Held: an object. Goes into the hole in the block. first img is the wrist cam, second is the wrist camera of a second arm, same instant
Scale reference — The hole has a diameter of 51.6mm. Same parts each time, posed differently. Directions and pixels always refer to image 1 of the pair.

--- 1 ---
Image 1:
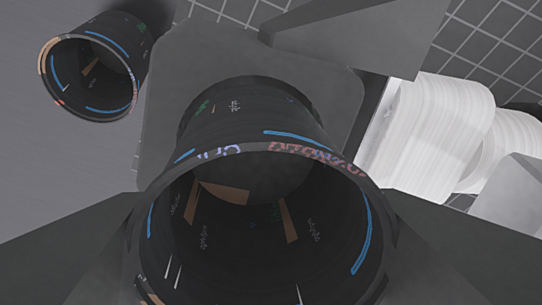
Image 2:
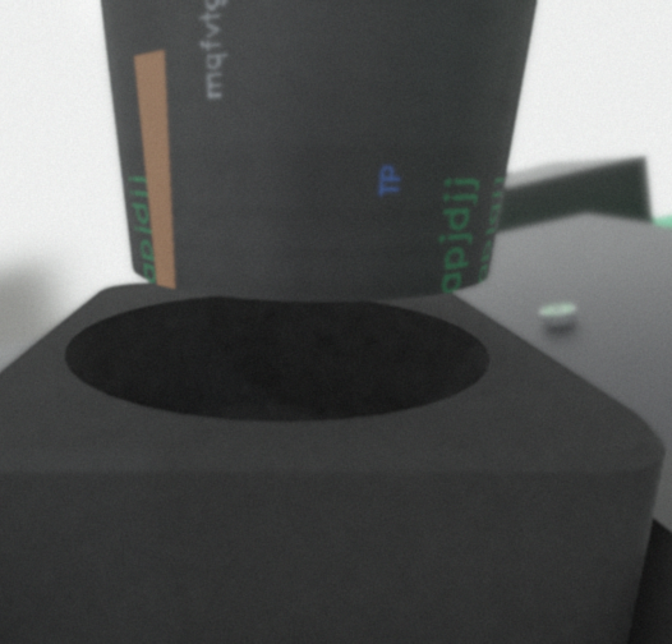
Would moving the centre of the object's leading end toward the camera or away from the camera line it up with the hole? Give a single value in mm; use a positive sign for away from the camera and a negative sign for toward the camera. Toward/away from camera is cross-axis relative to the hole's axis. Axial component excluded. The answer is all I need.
4.0
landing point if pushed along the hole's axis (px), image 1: (250, 137)
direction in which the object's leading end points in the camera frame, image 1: [0.01, -0.44, 0.90]

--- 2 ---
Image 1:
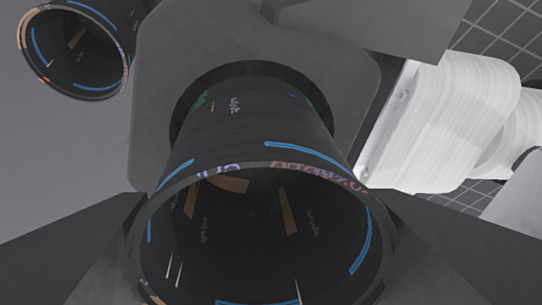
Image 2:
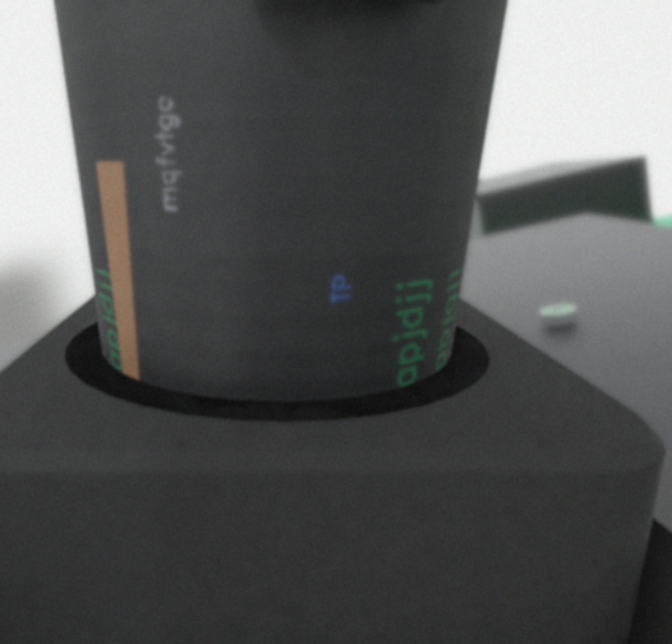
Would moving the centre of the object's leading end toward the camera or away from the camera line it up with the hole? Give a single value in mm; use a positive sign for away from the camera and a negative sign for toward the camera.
0.0
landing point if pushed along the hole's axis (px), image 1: (251, 140)
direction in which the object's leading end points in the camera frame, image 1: [0.01, -0.53, 0.85]

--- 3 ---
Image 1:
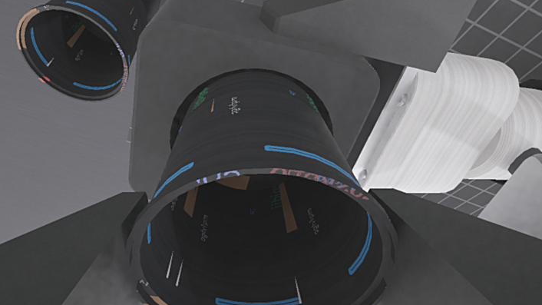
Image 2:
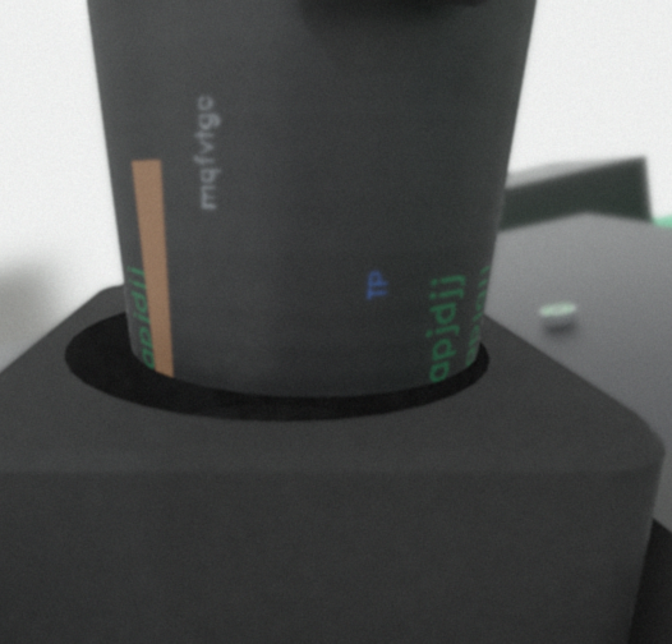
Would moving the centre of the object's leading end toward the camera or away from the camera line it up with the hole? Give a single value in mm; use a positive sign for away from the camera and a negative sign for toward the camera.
3.4
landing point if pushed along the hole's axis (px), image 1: (251, 136)
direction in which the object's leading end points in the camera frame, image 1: [0.01, -0.56, 0.83]

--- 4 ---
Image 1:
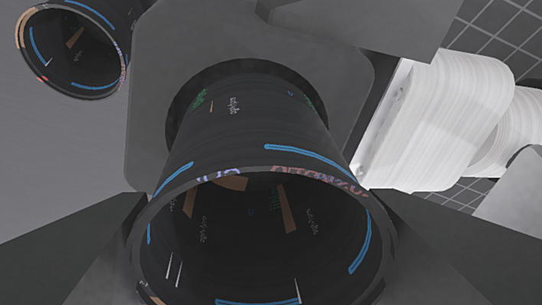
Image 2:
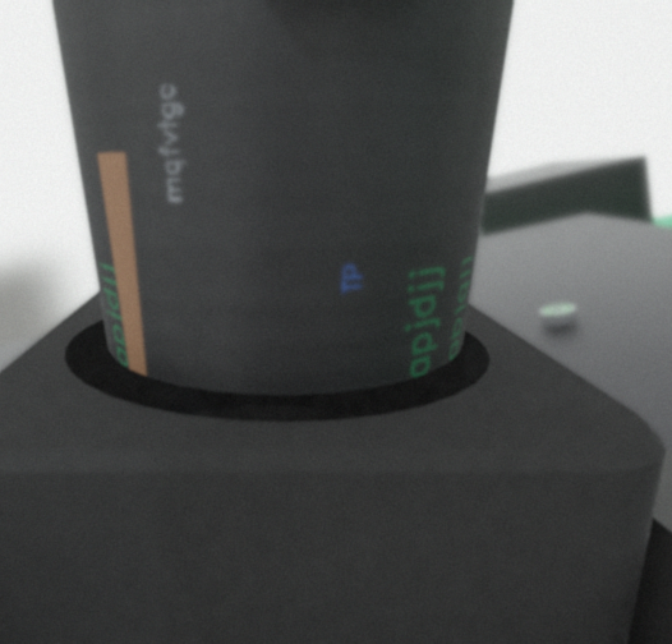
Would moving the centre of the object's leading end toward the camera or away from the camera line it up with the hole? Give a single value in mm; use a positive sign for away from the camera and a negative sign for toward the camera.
0.6
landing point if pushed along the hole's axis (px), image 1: (250, 136)
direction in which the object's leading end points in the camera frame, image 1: [0.00, -0.55, 0.83]
